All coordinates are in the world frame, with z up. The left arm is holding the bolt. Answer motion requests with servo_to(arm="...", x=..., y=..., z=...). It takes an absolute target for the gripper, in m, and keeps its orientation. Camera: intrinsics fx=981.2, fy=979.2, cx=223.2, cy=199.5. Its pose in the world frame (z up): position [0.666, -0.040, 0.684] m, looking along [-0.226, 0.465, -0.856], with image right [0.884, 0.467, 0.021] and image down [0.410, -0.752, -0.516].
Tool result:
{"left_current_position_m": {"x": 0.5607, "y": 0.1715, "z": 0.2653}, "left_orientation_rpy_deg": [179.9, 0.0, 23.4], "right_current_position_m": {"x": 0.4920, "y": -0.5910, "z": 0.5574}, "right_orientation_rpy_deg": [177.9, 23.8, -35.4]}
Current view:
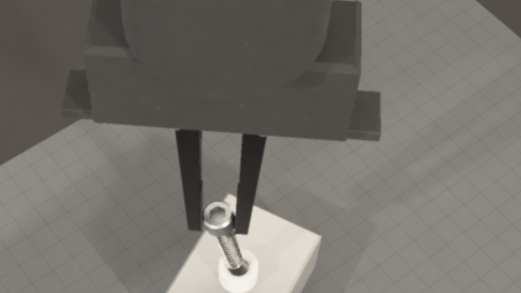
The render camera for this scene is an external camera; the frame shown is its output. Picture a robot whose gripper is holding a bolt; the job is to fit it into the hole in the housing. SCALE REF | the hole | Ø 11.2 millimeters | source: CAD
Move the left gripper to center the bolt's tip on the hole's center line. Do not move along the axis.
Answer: servo_to(arm="left", x=0.5630, y=0.1726, z=0.2653)

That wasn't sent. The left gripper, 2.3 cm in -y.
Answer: servo_to(arm="left", x=0.5607, y=0.1485, z=0.2653)

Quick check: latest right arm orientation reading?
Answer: [177.9, 23.8, -35.4]
